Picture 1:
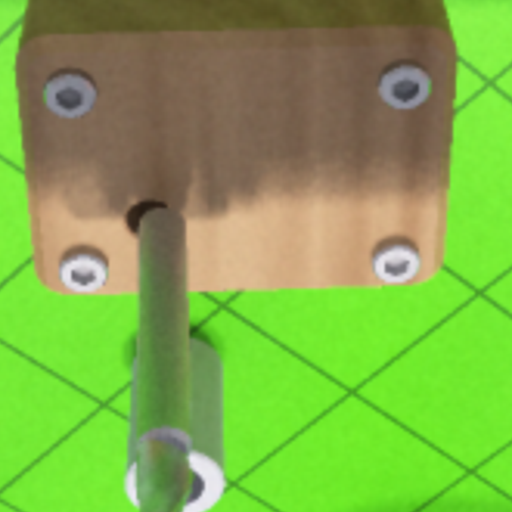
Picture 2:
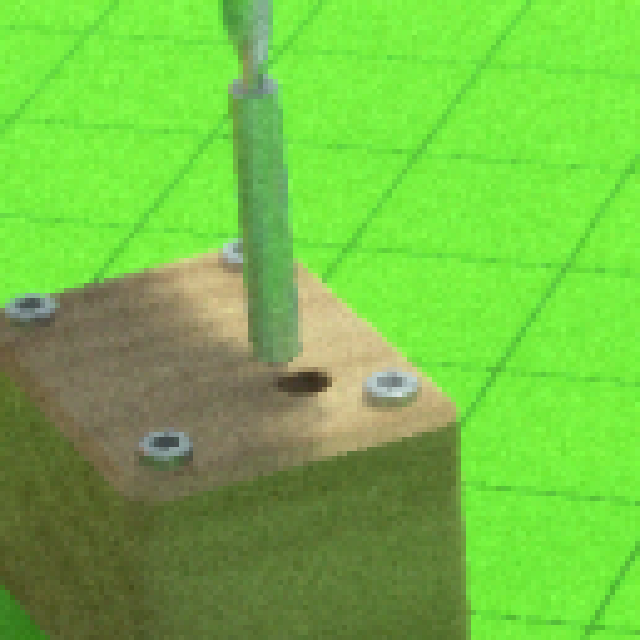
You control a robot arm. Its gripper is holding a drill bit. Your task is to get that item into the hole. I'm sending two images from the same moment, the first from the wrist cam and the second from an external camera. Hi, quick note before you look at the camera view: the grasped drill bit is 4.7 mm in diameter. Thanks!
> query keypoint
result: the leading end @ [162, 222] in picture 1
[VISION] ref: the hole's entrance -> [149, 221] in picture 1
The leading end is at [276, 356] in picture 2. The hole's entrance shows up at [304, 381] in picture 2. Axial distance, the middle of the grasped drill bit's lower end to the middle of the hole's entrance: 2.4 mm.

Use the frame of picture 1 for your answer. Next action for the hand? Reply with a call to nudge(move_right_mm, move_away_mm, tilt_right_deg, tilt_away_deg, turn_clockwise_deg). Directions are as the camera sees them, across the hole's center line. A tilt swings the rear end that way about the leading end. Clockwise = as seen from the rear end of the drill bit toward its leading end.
nudge(-1.3, 2.1, -2, 0, 0)
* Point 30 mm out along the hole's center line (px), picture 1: [136, 473]
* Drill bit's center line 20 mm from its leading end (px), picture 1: [163, 382]
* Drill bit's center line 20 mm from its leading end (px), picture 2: [259, 156]
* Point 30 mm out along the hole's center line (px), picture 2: [282, 83]
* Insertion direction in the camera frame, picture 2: [0.08, 0.89, 0.46]
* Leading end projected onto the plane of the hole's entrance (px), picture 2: [278, 380]
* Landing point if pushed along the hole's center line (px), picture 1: [163, 205]
